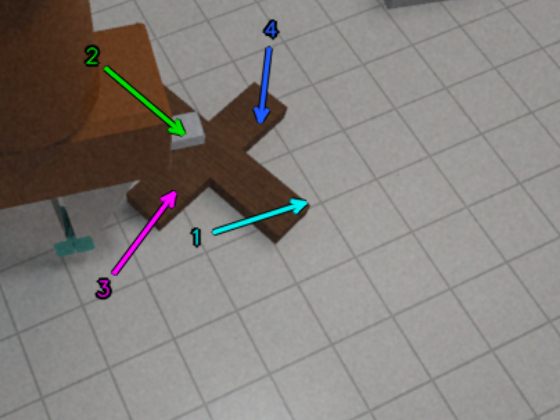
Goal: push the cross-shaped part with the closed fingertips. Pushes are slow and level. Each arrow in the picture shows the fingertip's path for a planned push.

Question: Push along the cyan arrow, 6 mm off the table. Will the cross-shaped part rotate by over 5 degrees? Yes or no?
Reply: Yes
